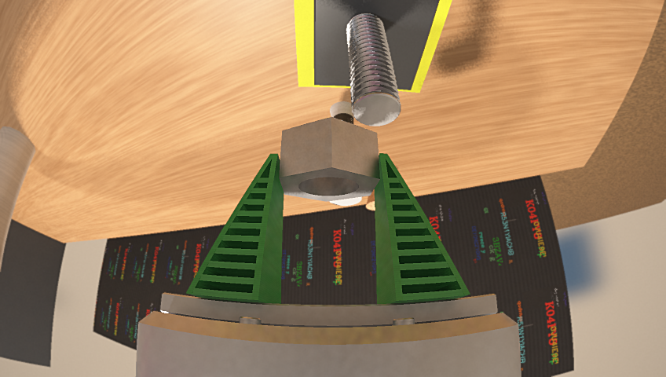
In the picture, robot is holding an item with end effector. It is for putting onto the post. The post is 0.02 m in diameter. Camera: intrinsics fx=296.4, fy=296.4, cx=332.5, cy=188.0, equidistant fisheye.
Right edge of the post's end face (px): [399, 111]
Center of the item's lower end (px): [328, 142]
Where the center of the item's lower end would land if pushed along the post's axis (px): [328, 114]
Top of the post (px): [376, 111]
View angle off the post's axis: 49 degrees
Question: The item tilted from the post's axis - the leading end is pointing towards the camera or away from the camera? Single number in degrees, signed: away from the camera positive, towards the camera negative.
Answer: -9
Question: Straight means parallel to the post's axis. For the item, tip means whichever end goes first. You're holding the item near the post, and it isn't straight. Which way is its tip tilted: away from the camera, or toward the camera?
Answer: toward
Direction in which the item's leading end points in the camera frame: [-0.01, -0.95, 0.31]
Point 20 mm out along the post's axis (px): [381, 154]
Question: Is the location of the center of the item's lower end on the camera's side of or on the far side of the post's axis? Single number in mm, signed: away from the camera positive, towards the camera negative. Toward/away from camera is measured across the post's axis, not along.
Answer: 0.2
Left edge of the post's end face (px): [353, 112]
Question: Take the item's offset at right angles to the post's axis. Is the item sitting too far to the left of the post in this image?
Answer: Yes
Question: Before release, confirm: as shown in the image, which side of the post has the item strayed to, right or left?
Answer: Left
